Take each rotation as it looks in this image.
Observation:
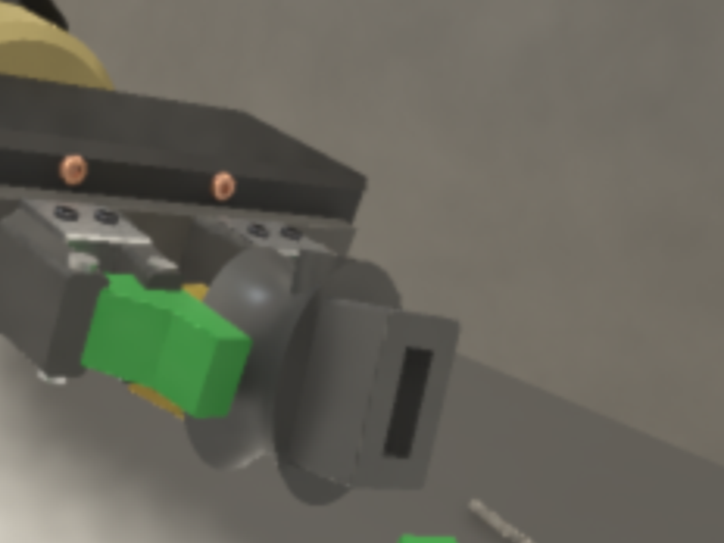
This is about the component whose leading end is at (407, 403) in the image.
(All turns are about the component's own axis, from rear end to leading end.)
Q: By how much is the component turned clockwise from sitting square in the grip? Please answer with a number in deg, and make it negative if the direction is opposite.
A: 5
